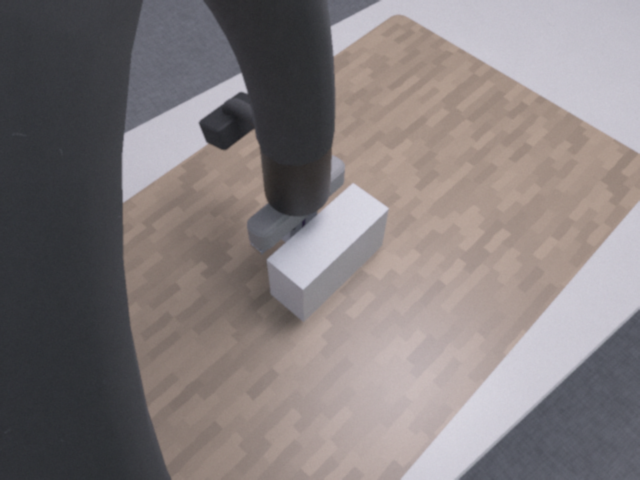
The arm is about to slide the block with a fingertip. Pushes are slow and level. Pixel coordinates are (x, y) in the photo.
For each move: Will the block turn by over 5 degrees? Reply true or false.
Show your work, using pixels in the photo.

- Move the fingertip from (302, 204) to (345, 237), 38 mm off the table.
Center of mass: (328, 252)
Looking along the push, its line passes 20 mm left of the center of mass.
Pushing on the left turns it clockwise.
Answer: true
